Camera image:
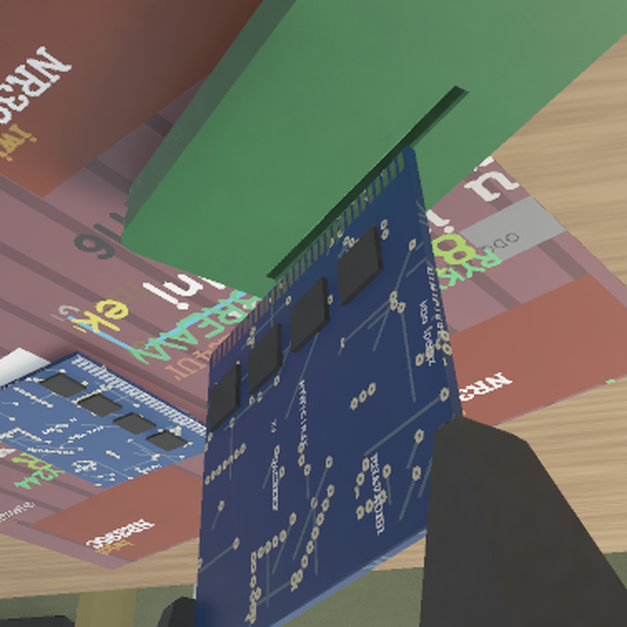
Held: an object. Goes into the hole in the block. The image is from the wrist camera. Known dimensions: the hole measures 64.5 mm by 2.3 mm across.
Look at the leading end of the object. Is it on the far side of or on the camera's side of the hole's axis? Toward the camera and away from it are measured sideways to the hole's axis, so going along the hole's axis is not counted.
camera's side
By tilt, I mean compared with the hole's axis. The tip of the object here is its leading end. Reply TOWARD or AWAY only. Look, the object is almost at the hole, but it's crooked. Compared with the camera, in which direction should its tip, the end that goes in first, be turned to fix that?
TOWARD
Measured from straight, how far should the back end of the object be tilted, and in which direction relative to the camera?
3°, away from the camera
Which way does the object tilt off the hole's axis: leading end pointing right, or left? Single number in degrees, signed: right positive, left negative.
-2
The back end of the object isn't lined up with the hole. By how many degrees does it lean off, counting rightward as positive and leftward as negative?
+2°
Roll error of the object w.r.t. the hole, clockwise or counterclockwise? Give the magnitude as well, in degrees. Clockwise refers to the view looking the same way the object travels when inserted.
0°
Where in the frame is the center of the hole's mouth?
(354, 196)
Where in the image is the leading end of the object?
(300, 263)
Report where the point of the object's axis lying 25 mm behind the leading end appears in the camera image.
(304, 388)
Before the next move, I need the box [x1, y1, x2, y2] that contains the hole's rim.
[266, 88, 463, 280]
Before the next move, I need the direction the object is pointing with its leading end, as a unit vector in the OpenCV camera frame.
[-0.04, -0.69, 0.72]
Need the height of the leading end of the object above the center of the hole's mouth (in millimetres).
20.5
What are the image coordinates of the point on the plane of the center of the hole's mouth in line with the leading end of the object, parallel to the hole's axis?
(300, 178)
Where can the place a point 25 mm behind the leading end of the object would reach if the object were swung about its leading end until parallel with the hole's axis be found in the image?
(299, 392)
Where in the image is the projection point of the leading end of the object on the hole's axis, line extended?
(358, 280)
